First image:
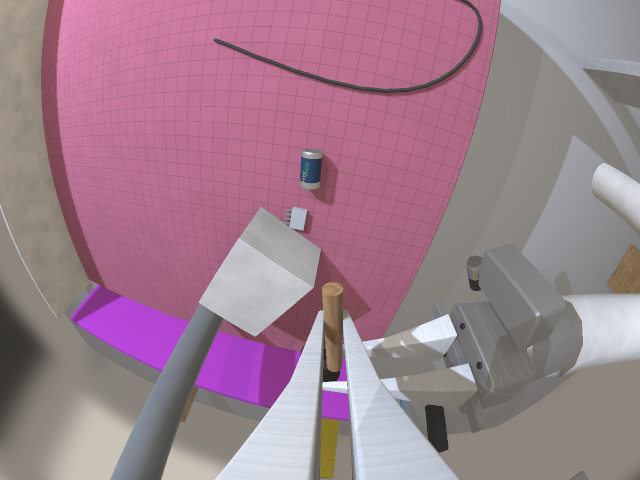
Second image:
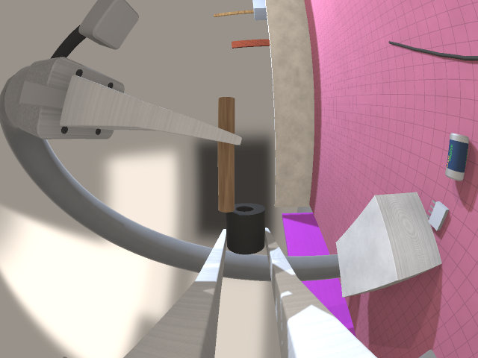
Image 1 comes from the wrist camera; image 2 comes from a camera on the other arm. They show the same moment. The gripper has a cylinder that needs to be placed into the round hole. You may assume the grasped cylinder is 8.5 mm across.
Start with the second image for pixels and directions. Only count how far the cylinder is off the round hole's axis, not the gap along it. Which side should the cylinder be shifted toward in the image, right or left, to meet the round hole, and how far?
Right, 10.3 mm
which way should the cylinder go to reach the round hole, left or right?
right
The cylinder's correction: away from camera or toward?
Away from the camera.
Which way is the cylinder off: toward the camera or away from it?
Toward the camera, 7.8 mm.
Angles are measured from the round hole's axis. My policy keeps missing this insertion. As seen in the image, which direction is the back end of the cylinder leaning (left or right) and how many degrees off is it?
Right, 2 degrees
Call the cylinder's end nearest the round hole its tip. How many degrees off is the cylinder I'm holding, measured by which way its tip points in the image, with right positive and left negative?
-2°
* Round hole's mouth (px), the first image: (320, 353)
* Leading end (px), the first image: (334, 365)
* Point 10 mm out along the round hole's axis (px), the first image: (318, 344)
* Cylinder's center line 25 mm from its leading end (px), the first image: (333, 339)
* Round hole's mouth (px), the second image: (245, 208)
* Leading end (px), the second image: (226, 209)
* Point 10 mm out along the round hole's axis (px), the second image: (244, 191)
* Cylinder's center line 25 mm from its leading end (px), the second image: (226, 162)
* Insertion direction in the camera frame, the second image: [0.03, 0.99, 0.15]
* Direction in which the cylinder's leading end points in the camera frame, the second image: [-0.01, 0.99, 0.16]
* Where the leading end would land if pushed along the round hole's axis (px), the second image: (226, 213)
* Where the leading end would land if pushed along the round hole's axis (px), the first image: (334, 367)
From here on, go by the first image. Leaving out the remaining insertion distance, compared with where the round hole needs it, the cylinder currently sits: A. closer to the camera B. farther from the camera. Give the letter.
A
